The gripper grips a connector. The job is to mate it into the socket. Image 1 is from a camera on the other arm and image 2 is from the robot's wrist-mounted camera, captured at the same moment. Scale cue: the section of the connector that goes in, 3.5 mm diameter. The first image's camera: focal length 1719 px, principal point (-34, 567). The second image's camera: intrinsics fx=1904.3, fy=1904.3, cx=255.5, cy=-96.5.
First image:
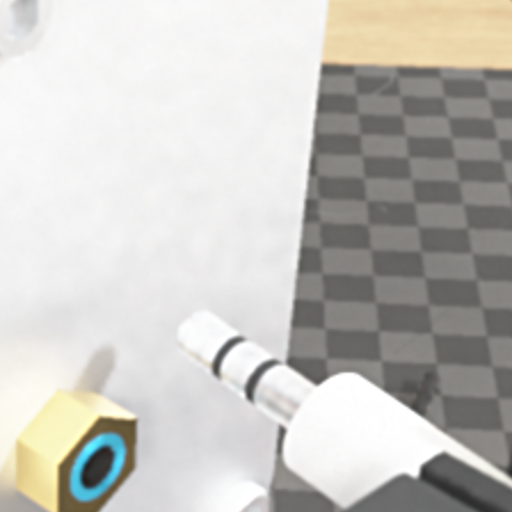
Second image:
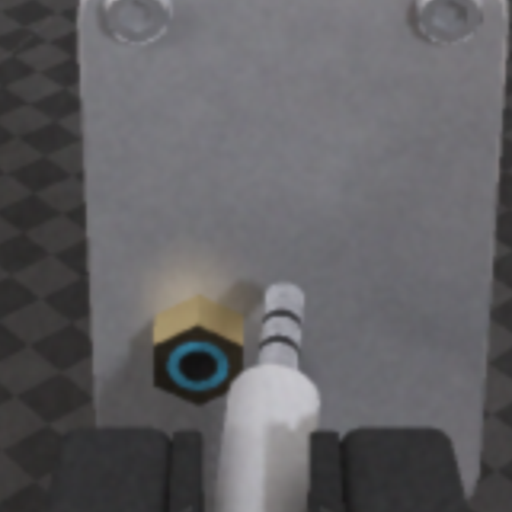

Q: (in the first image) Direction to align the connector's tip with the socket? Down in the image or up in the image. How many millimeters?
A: 12 mm down

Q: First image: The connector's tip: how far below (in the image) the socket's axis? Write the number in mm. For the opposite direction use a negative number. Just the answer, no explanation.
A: -12

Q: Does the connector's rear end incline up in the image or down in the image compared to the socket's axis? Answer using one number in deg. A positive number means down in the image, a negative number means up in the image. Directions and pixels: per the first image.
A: +5

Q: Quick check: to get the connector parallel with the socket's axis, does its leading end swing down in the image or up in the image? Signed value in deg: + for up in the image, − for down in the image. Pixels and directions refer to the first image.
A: -5

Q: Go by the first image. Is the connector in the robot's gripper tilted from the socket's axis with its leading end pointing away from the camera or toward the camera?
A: away
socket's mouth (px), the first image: (97, 467)
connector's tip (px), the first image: (190, 329)
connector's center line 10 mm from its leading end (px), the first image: (284, 395)
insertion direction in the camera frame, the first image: [-0.66, -0.48, 0.58]
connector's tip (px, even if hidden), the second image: (285, 294)
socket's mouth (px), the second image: (198, 365)
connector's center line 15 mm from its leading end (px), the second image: (273, 408)
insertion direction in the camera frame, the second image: [0.00, -0.43, 0.90]
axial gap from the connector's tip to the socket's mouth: 1 mm
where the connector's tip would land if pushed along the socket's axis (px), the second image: (285, 285)
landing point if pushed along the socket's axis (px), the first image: (178, 323)

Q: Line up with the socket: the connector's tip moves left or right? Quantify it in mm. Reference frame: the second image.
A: 8 mm left

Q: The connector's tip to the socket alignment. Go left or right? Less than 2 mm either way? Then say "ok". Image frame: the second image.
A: left
